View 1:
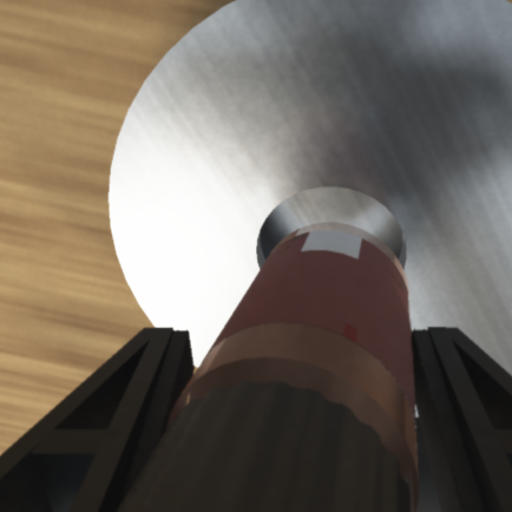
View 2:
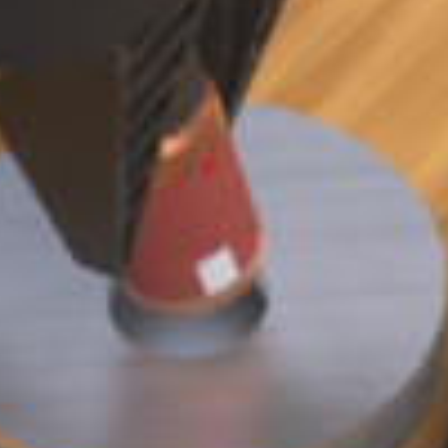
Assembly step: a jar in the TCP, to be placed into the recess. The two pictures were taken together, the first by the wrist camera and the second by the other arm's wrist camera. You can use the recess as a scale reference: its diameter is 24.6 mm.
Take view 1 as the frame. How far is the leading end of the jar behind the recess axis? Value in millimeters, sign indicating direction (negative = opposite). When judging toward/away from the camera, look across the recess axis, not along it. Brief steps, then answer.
View 1: leading end at [335, 286], recess at [330, 254]
View 2: leading end at [197, 267], recess at [187, 297]
Let g be the gap along the axis, d the offset away from view 1's camera, and s the offset to the right in view 1
s ≈ 0.8 mm
In view 1 it looks 4.7 mm out along the axis: 0.55 g + 0.84 d - 0.01 s = 4.7
In view 2 it looks 4.3 mm out along the axis: 0.69 g - 0.34 d + 0.64 s = 4.3
Solving: g = 6.2 mm, d = 1.5 mm
Final answer: 1.5

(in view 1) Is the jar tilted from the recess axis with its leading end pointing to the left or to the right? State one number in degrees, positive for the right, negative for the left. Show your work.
Leading end at [335, 286]
30 mm back along its center line: [294, 438]
If it were straight, that would be at [336, 483]
The difference has a component of 41.2 px to the left
At about 10.75 px/mm, that's 41.2 / 10.75 = 3.8 mm
Its rear end leans asin(3.8 / 30) = 7° that way, so its leading end points to the right
Final answer: 7

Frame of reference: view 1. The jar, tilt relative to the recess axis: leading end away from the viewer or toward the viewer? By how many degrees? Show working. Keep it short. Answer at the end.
If it were straight, the jar would be seen about 37° from end-on
It's seen about 28° from end-on
Its rear end leans 37 - 28 = 9° toward the viewer, so its leading end points away from the viewer
Final answer: 9° away
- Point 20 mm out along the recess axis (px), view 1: [329, 344]
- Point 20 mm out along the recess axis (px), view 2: [181, 202]
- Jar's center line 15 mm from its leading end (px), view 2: [171, 200]
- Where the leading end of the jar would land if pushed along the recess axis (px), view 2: [198, 296]
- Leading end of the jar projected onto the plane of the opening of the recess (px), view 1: [335, 262]

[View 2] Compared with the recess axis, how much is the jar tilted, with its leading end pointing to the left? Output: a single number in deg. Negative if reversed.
-12
